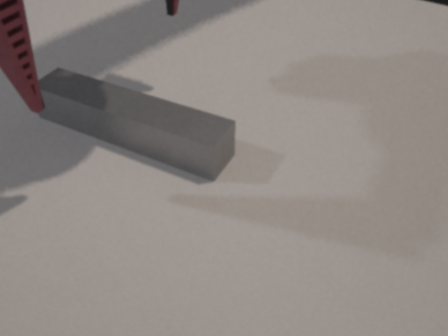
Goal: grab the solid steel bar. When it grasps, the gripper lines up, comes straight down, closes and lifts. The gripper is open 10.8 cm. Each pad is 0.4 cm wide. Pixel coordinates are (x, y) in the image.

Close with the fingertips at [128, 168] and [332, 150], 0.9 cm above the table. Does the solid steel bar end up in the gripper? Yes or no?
No
